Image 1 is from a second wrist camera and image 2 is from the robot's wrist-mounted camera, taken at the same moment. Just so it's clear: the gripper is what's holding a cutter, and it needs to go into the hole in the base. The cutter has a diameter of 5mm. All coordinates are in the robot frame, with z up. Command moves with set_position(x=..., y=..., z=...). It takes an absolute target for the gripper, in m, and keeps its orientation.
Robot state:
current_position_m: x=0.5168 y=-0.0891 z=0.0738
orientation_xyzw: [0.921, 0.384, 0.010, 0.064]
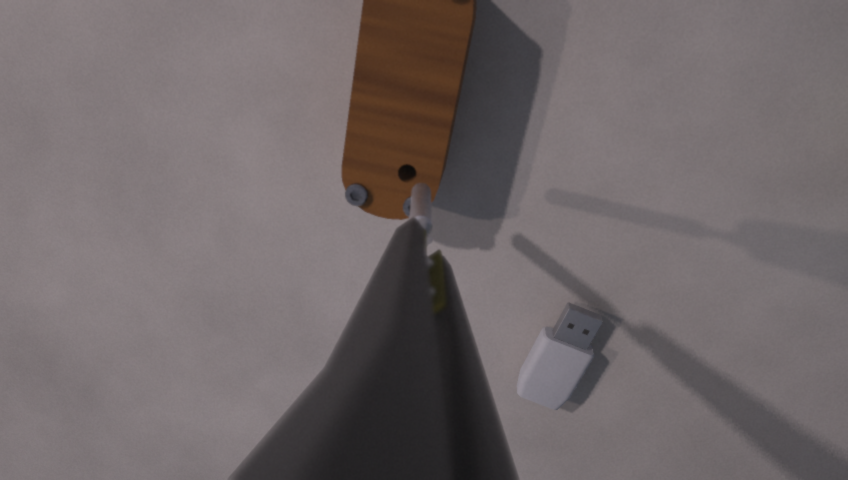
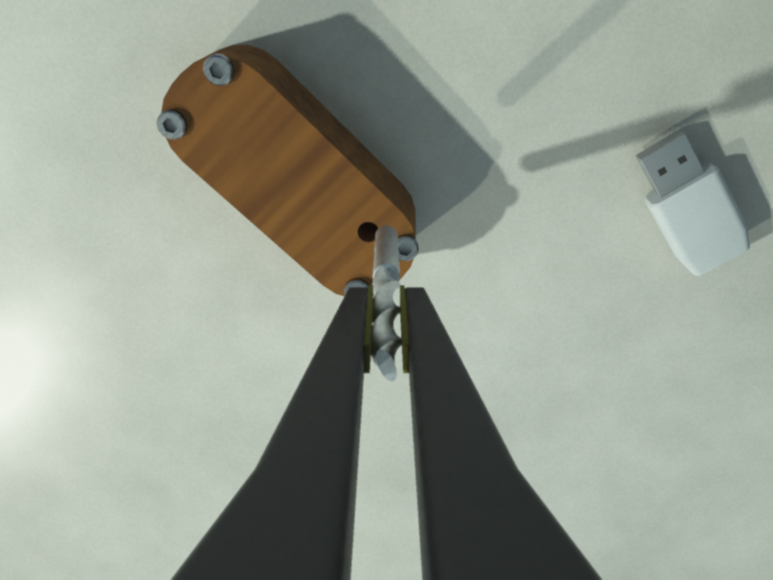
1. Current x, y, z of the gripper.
x=0.5168 y=-0.0891 z=0.0738
